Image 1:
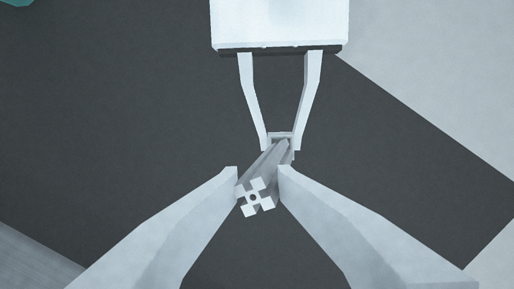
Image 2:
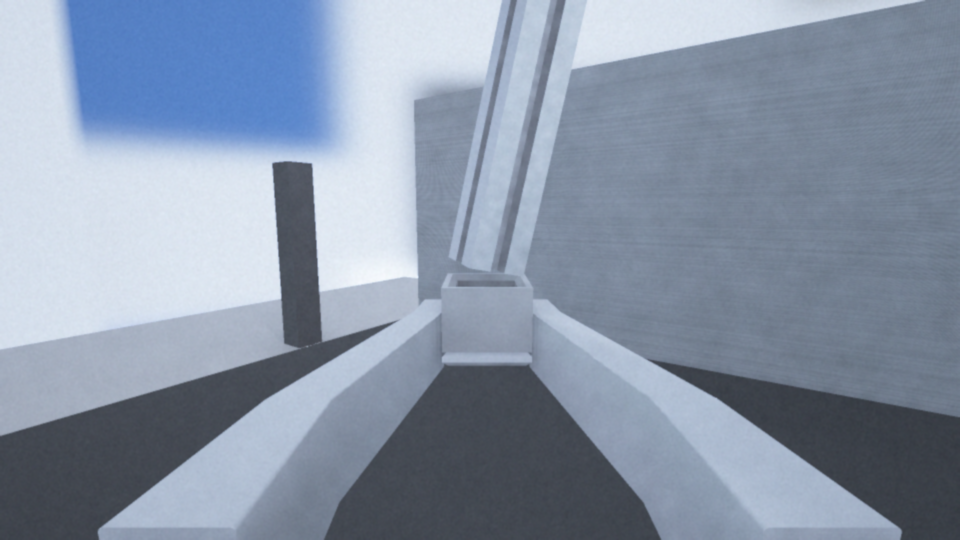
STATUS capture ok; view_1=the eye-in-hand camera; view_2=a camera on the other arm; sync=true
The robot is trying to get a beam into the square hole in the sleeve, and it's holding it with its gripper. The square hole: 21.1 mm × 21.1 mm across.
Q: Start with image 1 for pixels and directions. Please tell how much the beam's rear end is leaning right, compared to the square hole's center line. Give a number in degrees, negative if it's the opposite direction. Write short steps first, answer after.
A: Tip at (281, 149)
50 mm back along its center line: (274, 162)
If it were straight, that would be at (286, 161)
The difference has a component of 12.0 px left
At about 1.14 px/mm, that's 12.0 / 1.14 = 10.5 mm
Its rear end leans asin(10.5 / 50) = 12° that way, so its tip points right
Answer: -12
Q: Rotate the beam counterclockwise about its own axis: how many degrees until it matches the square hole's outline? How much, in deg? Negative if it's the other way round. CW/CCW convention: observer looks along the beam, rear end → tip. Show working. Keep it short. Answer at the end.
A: Across its tip, its midline runs from (278, 141) to (285, 158)
Matched to the square hole, that would run from (281, 140) to (281, 158)
So it's rolled about 24° counterclockwise
Answer: -24
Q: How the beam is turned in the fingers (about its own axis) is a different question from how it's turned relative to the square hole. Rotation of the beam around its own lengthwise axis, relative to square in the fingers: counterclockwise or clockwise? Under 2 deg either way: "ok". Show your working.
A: Across its tip, its midline runs from (278, 141) to (285, 158)
Square in the fingers, that would run from (281, 140) to (281, 158)
So it's rolled about 24° counterclockwise
Answer: counterclockwise
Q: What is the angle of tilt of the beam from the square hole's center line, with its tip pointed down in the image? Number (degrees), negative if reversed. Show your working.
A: Tip at (281, 149)
50 mm back along its center line: (274, 162)
If it were straight, that would be at (286, 161)
The difference has a component of 1.4 px down in the image
At about 1.1 px/mm, that's 1.4 / 1.1 = 1.3 mm
Its rear end leans asin(1.3 / 50) = 1° that way, so its tip points up in the image
Answer: -1
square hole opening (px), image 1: (281, 147)
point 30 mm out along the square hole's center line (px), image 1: (283, 153)
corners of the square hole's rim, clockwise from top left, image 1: (271, 138), (290, 138), (290, 156), (271, 157)
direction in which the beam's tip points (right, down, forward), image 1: [0.24, -0.20, 0.95]
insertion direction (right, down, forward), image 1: [0.03, -0.18, 0.98]
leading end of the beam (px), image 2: (484, 266)
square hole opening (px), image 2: (486, 280)
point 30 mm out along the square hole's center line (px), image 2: (486, 191)
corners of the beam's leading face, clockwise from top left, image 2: (448, 256), (497, 264), (523, 276), (469, 268)
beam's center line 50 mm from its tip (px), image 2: (516, 120)
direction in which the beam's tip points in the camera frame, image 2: [-0.21, 0.97, 0.13]
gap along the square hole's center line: 4.5 mm
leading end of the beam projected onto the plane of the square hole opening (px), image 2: (484, 279)
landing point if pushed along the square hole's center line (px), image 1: (281, 149)
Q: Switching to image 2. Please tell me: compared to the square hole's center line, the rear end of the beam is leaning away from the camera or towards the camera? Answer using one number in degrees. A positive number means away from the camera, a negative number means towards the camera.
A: 1
